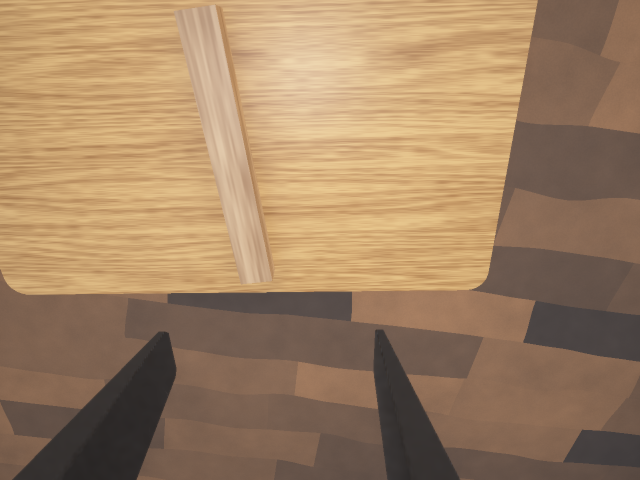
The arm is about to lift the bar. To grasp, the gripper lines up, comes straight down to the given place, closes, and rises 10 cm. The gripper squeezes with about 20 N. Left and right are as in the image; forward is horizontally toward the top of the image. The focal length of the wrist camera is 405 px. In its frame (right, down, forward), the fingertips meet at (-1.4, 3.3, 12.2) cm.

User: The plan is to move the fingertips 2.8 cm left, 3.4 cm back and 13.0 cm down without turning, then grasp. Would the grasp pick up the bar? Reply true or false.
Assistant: true
